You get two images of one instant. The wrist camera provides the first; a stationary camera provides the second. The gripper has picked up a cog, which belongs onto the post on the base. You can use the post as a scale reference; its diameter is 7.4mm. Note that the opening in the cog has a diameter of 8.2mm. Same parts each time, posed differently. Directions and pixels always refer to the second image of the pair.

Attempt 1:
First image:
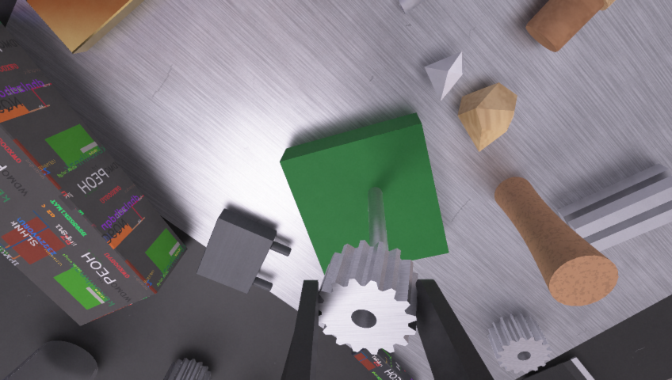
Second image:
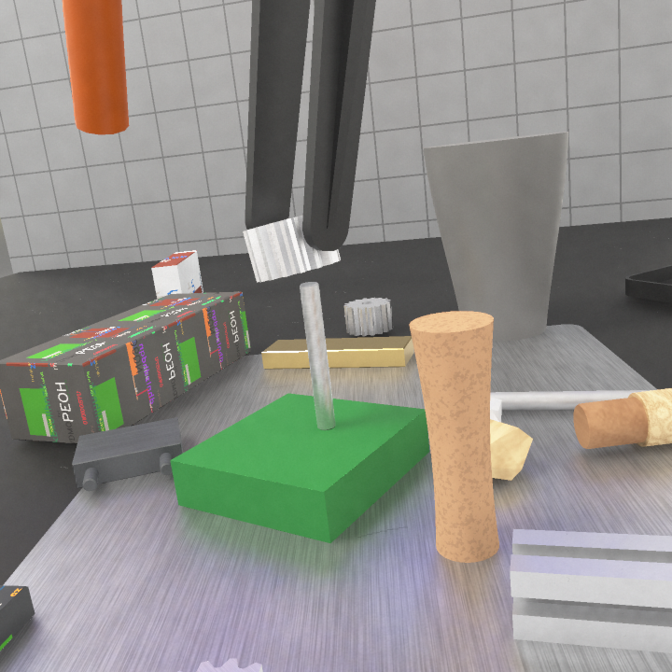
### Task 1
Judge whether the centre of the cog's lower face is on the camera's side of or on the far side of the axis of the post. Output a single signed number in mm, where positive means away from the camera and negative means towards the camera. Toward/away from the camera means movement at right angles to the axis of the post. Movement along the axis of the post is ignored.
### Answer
1.4
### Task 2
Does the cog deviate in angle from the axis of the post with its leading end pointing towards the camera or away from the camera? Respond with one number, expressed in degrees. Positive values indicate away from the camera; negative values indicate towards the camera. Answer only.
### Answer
-6

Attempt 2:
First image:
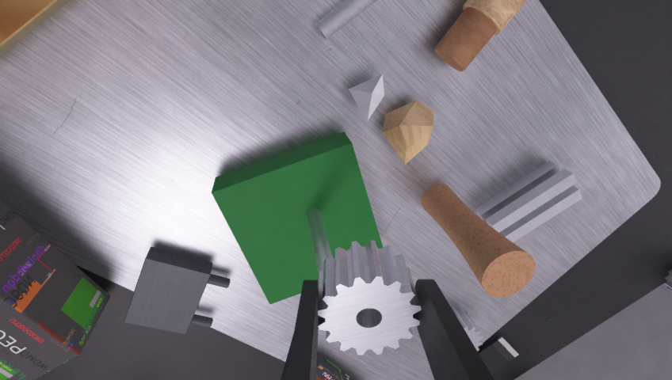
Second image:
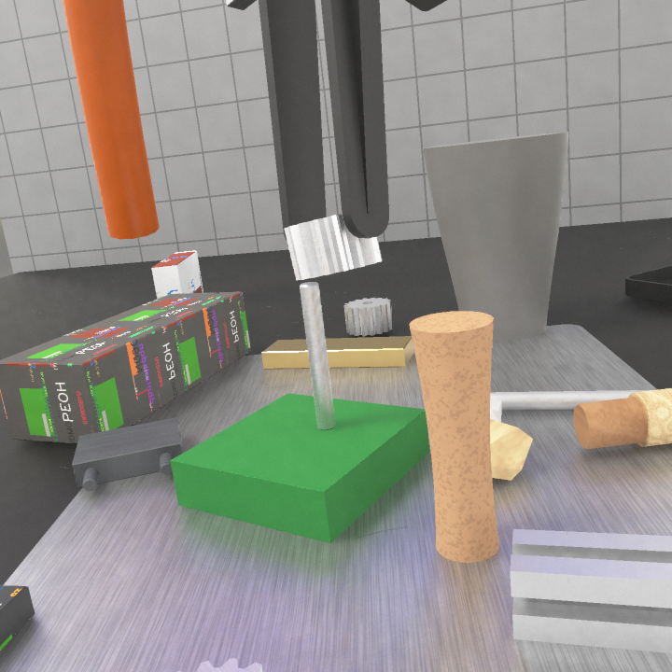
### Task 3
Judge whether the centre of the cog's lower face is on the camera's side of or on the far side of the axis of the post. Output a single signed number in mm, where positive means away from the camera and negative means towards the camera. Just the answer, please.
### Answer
-4.8
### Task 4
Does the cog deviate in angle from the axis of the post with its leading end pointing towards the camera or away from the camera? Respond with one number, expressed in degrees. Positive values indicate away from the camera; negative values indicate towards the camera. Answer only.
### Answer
-7

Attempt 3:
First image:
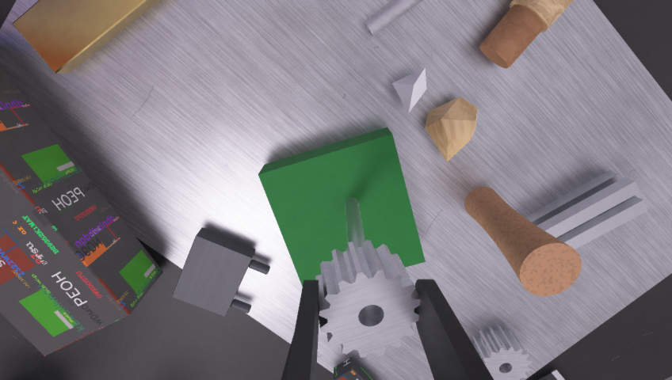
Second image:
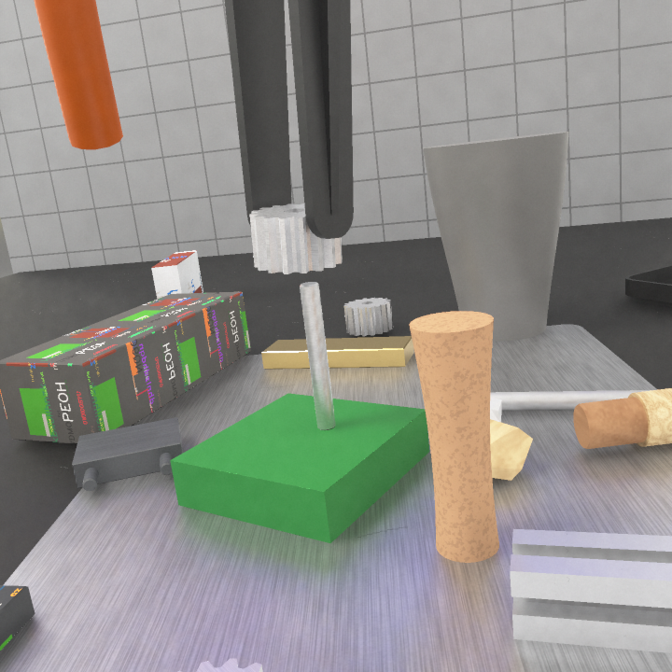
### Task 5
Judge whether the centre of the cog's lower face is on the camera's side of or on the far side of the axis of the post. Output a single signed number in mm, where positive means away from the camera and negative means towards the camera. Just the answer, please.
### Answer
-2.2
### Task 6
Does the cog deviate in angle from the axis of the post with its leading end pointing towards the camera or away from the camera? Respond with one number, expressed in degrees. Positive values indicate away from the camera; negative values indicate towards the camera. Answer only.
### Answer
5
